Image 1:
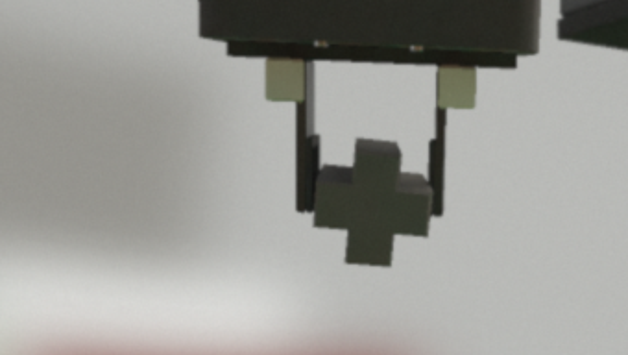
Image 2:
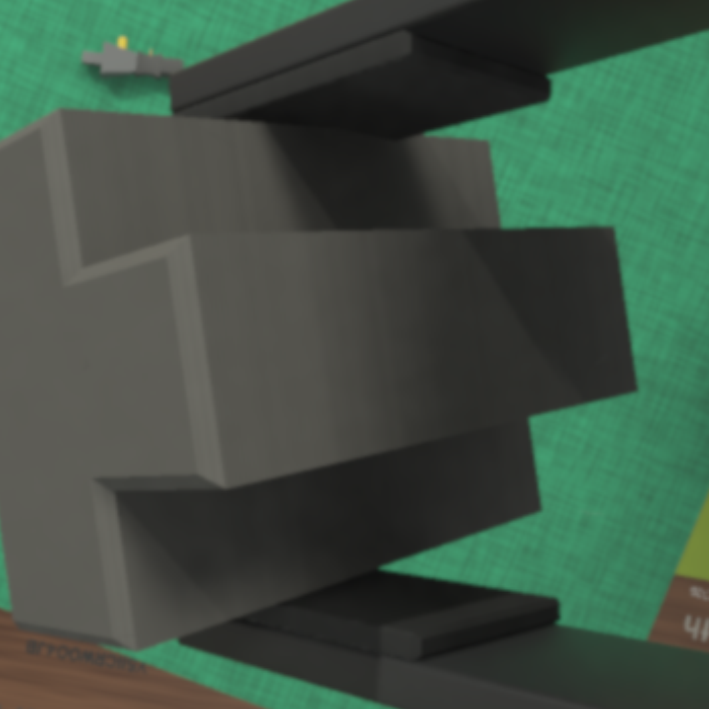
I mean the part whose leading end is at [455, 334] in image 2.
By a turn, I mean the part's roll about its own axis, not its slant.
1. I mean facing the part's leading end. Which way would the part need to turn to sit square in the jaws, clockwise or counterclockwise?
Counterclockwise
